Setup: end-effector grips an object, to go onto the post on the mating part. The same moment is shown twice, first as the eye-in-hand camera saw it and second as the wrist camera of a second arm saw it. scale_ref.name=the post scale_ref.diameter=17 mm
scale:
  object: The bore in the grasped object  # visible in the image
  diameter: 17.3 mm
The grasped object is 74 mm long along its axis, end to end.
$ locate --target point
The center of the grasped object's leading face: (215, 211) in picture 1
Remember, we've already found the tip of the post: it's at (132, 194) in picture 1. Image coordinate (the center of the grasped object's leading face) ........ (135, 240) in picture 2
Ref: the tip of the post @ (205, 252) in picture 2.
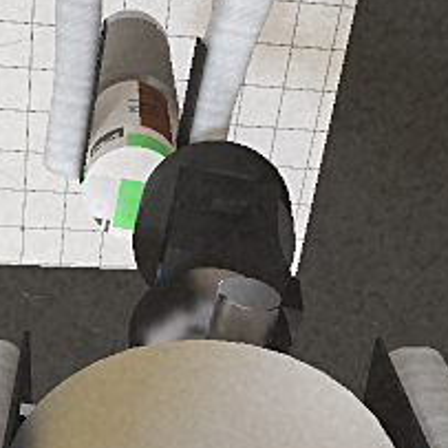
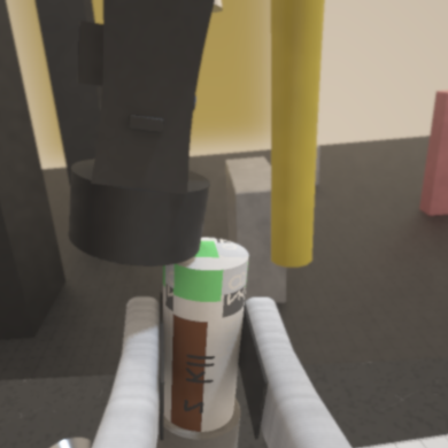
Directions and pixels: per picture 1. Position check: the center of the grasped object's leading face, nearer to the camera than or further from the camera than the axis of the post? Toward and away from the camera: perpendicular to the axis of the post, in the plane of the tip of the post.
Further
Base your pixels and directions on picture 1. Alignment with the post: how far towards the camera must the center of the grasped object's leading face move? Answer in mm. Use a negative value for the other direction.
4
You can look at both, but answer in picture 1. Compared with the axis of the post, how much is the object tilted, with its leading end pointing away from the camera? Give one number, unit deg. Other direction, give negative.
1
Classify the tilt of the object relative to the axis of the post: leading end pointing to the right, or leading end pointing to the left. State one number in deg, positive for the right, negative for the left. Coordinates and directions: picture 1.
6
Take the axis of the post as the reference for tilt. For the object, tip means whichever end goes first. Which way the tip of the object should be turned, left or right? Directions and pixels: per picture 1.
It should be turned to the left.
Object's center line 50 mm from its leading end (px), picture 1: (206, 378)
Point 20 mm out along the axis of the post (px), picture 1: (133, 246)
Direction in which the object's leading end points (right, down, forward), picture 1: [0.08, -0.49, 0.87]
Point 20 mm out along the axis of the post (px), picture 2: (211, 151)
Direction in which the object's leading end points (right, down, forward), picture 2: [-0.13, 0.91, 0.40]
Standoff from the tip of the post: 3 mm
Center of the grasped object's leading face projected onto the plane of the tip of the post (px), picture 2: (135, 252)
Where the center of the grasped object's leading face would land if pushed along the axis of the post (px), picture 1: (213, 205)
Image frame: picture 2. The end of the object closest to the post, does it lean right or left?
It leans left.
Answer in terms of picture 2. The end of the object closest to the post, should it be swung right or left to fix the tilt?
It should be swung right.
